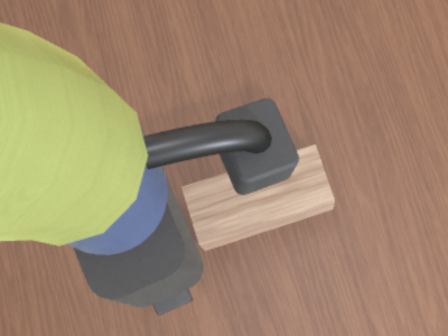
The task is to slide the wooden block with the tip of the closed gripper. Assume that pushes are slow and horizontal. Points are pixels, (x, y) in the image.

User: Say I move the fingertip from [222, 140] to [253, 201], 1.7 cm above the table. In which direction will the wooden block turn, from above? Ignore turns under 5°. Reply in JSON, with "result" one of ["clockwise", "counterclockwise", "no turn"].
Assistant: {"result": "counterclockwise"}
